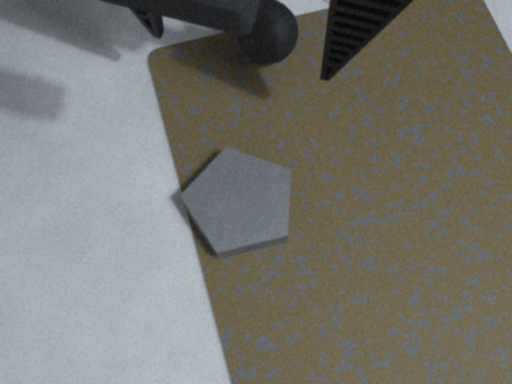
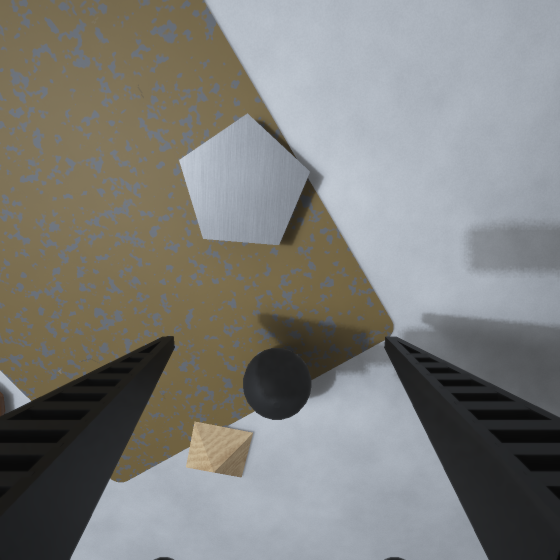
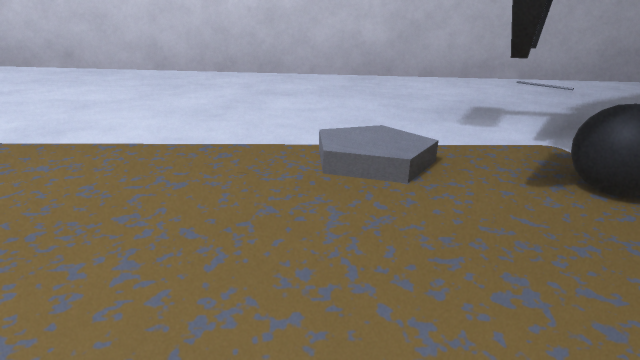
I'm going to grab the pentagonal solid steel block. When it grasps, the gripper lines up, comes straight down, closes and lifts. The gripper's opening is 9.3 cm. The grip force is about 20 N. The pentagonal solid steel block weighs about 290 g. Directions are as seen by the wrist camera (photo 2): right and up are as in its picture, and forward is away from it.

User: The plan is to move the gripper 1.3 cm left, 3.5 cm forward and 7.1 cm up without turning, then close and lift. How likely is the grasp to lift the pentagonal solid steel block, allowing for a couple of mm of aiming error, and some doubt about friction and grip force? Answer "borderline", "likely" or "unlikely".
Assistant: likely
